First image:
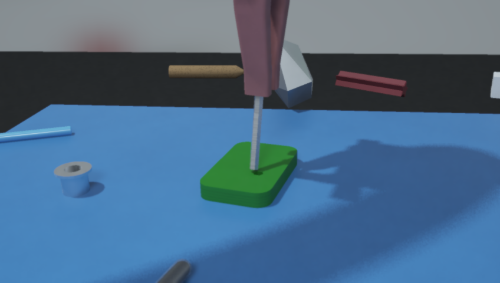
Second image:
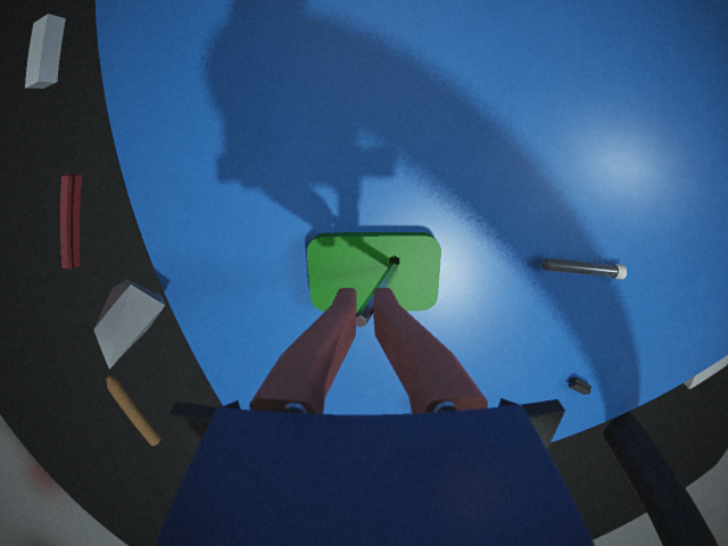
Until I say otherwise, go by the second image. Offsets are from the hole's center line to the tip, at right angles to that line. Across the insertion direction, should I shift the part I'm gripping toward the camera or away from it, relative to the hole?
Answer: I should shift it toward the camera.
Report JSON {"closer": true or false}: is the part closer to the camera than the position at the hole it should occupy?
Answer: {"closer": false}
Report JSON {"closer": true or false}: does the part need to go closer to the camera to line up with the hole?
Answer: {"closer": true}
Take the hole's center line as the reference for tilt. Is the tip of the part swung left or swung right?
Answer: It's swung right.
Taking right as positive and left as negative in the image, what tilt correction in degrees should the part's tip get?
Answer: -17°
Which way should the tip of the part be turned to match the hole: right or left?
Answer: Left
